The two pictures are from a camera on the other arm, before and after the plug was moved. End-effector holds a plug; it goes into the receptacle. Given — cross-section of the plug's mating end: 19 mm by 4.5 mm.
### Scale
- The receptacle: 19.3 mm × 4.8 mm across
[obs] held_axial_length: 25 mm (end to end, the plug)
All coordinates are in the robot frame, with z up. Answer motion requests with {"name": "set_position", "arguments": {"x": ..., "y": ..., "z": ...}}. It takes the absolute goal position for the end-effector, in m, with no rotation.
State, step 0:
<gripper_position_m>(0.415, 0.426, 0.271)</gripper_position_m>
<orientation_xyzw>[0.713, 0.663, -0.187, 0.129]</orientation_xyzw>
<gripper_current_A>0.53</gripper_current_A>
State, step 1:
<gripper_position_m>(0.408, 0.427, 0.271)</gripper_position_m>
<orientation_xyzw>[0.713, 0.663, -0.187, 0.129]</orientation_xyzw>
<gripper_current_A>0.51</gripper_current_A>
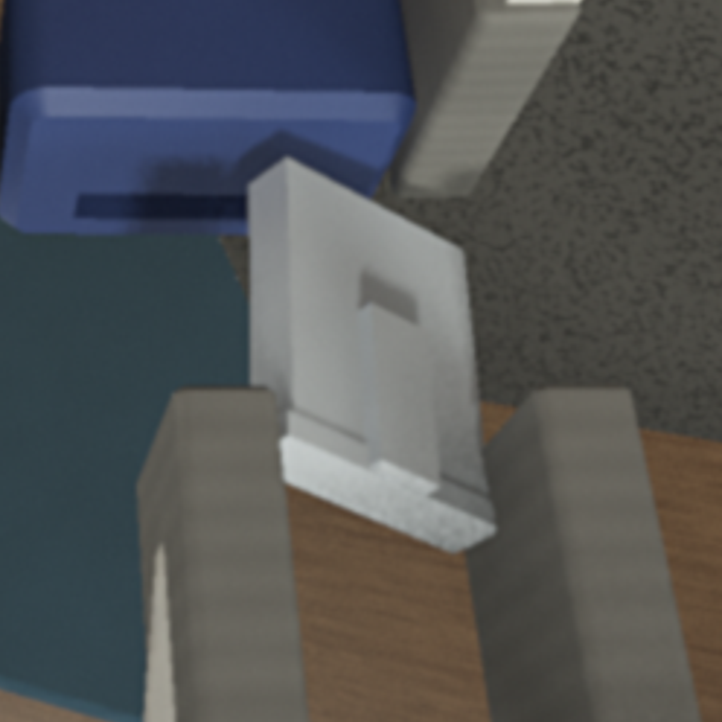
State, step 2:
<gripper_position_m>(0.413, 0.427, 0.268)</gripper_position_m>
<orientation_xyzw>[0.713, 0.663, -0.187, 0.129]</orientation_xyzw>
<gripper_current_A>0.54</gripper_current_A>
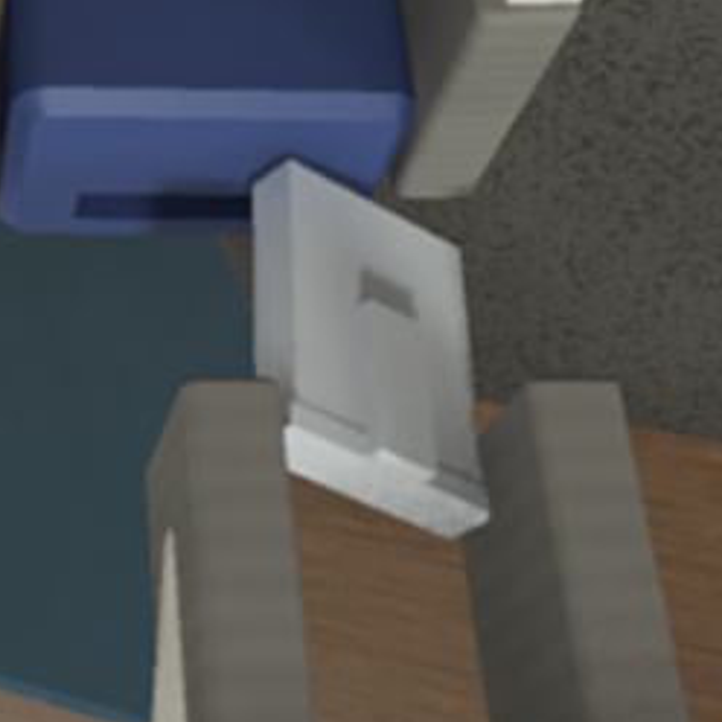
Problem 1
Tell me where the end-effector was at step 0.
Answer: (0.415, 0.426, 0.271)
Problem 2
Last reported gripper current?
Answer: 0.54 A
